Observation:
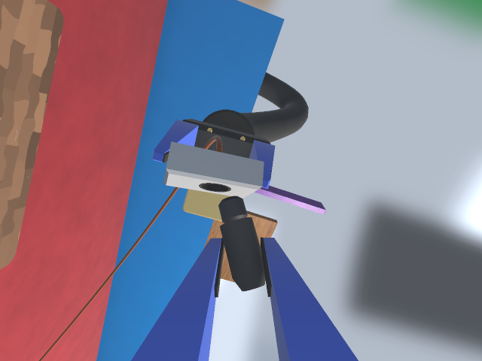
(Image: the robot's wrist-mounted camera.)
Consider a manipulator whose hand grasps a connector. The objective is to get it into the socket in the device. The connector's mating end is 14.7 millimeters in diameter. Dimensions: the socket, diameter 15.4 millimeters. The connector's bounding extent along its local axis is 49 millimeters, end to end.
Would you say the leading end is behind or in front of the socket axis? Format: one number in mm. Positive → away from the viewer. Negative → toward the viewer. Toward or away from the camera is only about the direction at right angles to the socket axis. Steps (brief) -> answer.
Leading end at (229, 199), socket at (215, 187)
Gap along the axis ≈ 3.9 mm
Pushed straight in, it lands at (230, 192)
Its miss has a component of 3.2 px away from the viewer
Scale that way ≈ 0.44 px/mm
Offset = 3.2 / 0.44 = 7.3 mm
Answer: 7.3
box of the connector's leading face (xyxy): [221, 195, 238, 202]
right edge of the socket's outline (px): (228, 189)
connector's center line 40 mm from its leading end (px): (248, 270)
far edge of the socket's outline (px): (215, 191)
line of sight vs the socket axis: 75°
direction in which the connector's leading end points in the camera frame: [-0.26, -0.91, 0.33]
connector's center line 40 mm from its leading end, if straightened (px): (222, 273)
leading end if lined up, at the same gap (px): (214, 194)
